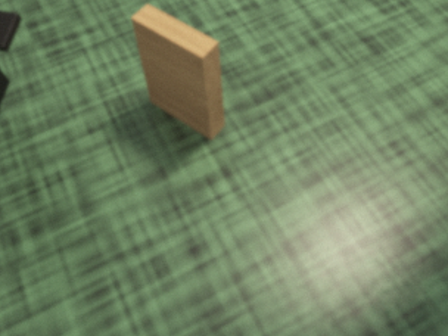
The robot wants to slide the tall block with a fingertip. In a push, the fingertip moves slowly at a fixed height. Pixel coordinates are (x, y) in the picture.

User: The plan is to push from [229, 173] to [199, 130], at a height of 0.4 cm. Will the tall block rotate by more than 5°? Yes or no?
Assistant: Yes
